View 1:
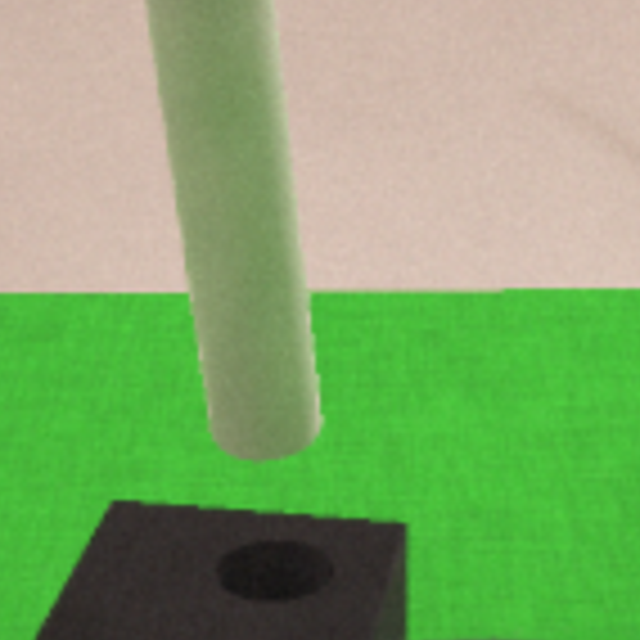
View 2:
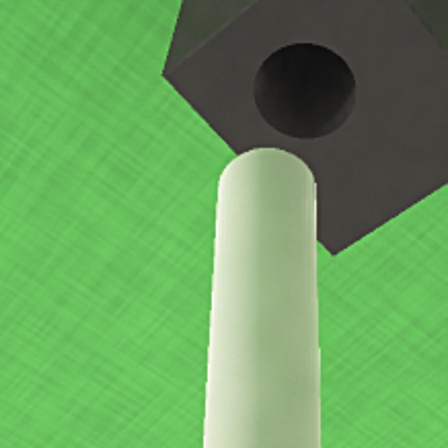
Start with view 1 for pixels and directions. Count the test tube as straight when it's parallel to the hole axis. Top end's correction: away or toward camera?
away

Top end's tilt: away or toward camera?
toward

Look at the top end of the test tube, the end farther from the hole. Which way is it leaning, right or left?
Left

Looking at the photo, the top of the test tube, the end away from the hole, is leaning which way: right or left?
left

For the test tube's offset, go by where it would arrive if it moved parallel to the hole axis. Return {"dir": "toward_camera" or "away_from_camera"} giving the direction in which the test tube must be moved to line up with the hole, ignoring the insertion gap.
{"dir": "toward_camera"}

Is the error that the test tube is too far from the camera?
Yes

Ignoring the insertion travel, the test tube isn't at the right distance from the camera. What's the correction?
Bring it closer to the camera.
